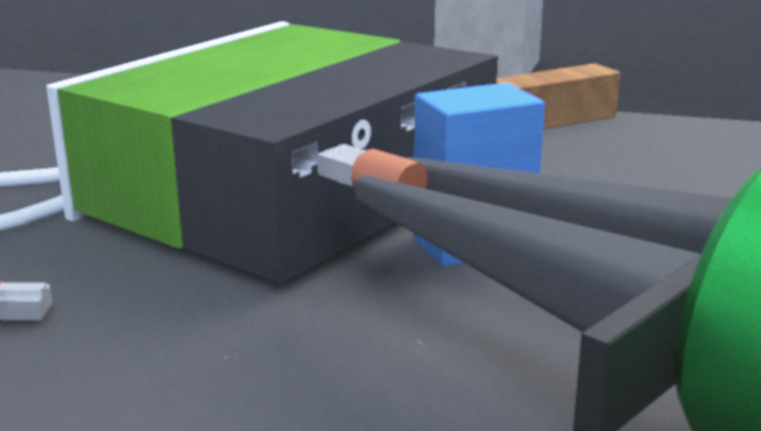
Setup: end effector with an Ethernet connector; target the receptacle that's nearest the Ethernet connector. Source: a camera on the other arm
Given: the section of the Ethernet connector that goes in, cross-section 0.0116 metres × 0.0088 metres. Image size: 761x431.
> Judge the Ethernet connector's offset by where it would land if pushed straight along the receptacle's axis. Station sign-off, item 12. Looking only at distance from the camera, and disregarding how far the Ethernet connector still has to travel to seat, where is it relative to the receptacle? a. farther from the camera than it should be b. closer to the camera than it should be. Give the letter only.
b
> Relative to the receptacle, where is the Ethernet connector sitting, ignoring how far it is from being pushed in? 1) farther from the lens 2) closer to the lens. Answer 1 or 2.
2
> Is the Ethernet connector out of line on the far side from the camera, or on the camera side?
On the camera side, 1 mm.
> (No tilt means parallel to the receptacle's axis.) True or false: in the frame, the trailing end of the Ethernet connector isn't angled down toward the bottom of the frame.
False
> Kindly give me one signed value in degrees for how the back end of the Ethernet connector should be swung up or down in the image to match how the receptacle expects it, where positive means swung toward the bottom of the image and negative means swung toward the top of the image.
-3°
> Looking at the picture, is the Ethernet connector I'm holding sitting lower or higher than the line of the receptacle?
higher
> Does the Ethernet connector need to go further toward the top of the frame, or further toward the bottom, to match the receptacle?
Further toward the bottom
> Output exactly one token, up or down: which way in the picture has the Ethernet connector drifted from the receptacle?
up
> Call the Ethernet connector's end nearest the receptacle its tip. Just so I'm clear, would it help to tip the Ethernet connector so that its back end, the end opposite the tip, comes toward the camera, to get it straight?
No
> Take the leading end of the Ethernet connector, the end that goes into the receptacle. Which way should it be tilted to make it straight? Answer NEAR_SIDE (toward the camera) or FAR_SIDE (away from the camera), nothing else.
NEAR_SIDE
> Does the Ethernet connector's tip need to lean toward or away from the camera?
It needs to lean toward the camera.
